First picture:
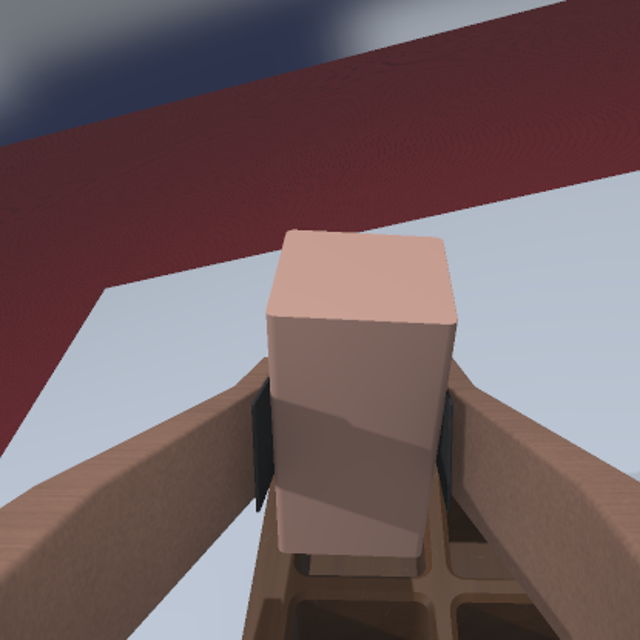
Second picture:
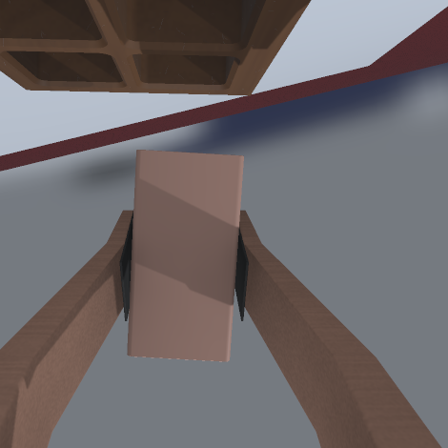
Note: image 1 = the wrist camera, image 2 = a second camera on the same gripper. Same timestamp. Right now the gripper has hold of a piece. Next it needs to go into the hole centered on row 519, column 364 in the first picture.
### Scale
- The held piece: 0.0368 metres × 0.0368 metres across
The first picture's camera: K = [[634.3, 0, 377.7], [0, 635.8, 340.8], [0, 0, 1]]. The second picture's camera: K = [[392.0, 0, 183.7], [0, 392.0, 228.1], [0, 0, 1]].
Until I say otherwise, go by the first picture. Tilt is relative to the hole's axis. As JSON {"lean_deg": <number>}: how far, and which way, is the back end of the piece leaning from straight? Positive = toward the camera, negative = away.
{"lean_deg": -1.5}

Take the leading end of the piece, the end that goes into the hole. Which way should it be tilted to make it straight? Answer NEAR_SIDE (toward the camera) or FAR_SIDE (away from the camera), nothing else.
FAR_SIDE

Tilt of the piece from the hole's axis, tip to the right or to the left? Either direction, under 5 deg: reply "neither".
neither

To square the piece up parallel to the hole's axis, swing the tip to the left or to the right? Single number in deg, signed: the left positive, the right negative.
-2.1

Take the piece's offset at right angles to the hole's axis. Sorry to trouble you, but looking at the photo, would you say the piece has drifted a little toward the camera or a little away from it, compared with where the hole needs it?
toward

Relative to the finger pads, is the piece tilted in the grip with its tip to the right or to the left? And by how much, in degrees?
3.3 deg left

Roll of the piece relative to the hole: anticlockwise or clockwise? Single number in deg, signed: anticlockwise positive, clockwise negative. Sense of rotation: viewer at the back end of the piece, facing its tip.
0.4

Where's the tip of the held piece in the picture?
x=352, y=498

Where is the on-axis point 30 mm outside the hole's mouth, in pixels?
x=365, y=459

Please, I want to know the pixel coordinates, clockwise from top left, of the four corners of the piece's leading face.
x=293, y=448, x=415, y=453, x=421, y=558, x=277, y=553

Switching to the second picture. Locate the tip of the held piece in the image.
x=189, y=157

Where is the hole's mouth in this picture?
x=183, y=74

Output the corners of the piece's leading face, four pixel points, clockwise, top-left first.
x=135, y=149, x=245, y=155, x=231, y=163, x=146, y=158

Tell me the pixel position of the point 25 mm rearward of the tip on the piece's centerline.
x=185, y=222

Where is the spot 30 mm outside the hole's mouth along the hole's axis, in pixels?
x=181, y=144

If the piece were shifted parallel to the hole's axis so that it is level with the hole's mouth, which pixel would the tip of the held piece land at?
x=191, y=55

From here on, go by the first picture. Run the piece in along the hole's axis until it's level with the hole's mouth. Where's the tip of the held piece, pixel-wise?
x=352, y=577

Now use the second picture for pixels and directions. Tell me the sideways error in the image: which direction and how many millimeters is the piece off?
Right, 3.3 mm

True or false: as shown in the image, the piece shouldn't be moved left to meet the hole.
False
